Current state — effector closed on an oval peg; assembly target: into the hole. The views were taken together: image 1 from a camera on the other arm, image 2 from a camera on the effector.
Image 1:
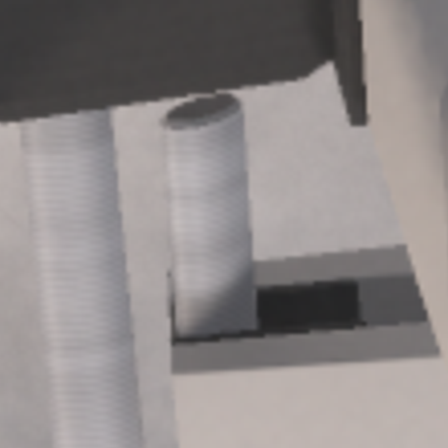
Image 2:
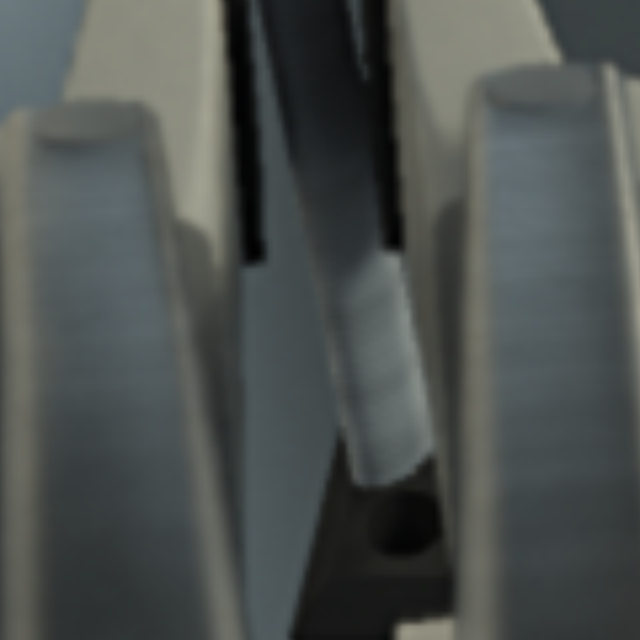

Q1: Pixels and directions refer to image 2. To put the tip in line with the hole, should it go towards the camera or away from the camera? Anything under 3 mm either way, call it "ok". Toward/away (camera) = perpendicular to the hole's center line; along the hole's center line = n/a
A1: ok
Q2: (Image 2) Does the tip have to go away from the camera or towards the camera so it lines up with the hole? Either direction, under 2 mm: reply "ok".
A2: ok
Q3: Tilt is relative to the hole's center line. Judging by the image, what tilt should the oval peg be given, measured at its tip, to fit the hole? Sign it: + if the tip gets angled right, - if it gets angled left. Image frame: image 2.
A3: -6°
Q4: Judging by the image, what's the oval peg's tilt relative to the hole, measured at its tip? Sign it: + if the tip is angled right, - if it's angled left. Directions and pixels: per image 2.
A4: 6°
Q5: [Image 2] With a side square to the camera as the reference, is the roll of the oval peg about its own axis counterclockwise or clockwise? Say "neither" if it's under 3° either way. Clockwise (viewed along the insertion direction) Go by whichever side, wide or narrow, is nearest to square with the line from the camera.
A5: clockwise
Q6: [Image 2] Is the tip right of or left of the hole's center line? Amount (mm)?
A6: 0.4 mm left
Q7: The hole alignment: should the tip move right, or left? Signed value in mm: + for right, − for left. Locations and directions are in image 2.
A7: +0.4
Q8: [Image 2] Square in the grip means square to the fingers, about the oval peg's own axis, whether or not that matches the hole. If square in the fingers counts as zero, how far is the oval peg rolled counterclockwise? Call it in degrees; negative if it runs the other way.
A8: -30
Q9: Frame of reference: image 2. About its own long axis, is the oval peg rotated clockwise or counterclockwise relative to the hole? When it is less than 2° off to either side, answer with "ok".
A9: clockwise
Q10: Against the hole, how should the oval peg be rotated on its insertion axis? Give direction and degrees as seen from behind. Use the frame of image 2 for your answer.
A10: Anticlockwise 21°
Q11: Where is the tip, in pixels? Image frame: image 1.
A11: (201, 107)
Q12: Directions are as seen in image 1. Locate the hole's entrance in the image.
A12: (213, 66)
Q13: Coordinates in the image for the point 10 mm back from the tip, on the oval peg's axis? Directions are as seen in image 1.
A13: (209, 222)
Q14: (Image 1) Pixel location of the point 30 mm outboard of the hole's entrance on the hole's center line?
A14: (246, 426)
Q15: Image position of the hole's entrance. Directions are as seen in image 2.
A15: (406, 523)
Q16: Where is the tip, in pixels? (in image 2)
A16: (394, 463)
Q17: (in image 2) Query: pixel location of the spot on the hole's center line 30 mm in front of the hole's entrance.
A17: (372, 55)
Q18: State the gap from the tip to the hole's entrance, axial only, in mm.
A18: 3.3
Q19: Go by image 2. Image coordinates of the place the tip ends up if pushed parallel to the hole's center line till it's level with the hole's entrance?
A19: (398, 513)
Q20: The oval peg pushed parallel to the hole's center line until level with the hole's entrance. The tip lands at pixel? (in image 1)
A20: (197, 66)
